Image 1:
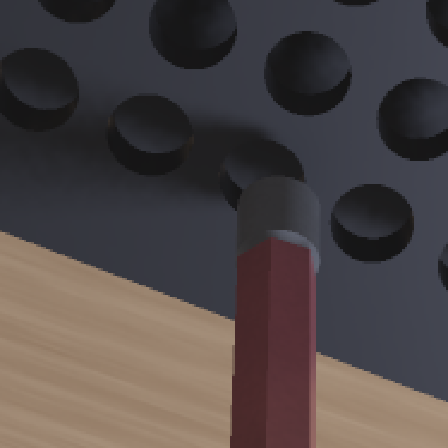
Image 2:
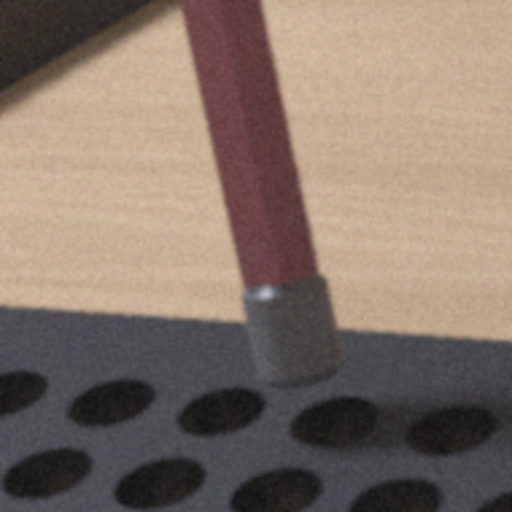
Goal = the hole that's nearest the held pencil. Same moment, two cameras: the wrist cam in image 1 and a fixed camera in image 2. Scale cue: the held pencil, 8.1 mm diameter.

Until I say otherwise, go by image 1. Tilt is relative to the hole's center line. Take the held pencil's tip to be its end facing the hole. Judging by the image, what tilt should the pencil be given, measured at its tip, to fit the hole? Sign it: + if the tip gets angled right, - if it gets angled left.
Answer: 3.5°
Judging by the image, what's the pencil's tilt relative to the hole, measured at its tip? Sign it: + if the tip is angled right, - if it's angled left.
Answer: -3.5°
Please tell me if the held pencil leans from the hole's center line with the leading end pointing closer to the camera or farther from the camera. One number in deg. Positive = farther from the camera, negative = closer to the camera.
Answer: -17.5
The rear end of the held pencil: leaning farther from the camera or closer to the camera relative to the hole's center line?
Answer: farther
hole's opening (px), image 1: (262, 180)
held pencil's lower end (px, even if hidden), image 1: (278, 201)
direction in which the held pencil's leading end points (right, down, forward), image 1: [0.00, -0.74, 0.68]
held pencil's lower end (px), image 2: (304, 379)
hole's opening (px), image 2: (334, 421)
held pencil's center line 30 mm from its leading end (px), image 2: (234, 61)
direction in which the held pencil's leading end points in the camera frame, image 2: [0.16, 0.95, 0.27]
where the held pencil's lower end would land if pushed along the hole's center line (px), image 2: (315, 422)
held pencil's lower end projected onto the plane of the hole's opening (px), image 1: (280, 183)
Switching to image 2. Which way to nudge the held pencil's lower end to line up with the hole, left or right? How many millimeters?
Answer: right, 1.8 mm
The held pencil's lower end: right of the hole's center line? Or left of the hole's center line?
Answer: left
